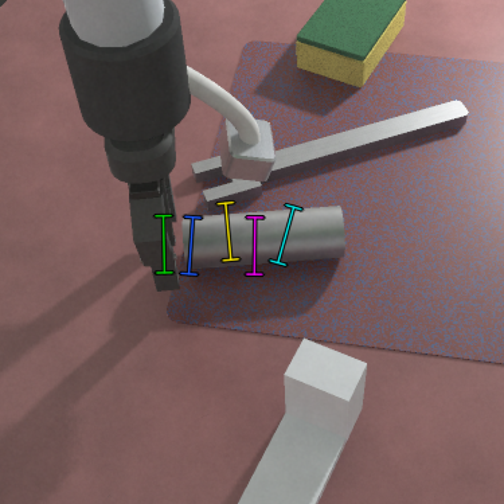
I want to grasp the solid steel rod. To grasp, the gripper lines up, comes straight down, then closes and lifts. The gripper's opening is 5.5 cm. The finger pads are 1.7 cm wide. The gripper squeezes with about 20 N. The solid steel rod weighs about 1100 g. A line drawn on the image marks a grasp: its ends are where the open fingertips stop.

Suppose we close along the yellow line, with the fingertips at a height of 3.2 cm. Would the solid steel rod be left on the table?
Yes
